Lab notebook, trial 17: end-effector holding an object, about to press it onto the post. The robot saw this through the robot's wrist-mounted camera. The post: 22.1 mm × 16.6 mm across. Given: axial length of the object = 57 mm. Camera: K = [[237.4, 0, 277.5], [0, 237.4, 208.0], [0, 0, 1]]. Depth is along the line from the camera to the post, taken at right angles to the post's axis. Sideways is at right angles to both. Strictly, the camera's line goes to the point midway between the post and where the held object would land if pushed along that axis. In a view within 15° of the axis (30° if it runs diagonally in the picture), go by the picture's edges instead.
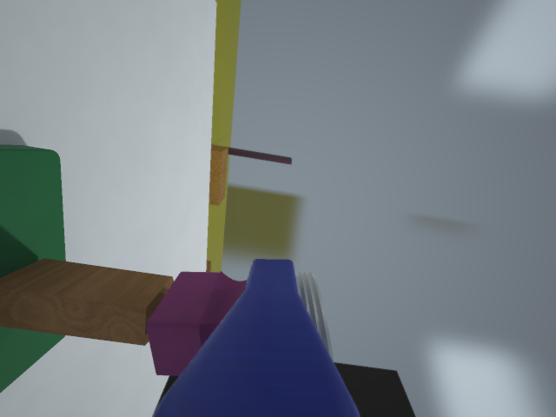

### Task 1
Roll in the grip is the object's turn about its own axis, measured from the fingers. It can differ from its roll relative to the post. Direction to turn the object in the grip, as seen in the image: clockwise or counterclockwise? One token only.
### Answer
clockwise

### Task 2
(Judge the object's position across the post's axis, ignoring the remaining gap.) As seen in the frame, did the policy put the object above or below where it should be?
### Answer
Below

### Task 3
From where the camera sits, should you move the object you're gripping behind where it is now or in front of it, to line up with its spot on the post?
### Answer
Behind

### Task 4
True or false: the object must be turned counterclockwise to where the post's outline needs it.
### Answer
False

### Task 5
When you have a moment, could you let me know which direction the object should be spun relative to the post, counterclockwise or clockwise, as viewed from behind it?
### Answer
Clockwise

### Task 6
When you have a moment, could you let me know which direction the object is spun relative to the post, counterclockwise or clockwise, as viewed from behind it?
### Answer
Counterclockwise

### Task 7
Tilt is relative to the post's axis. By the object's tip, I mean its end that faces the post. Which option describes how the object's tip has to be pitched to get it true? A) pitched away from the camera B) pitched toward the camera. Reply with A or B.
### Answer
B

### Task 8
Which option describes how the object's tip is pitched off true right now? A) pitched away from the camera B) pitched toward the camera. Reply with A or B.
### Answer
A

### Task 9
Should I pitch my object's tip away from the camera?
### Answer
No.

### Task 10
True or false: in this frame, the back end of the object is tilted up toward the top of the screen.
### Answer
True

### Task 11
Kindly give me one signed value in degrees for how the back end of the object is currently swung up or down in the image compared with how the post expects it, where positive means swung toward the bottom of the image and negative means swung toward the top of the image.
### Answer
-6°
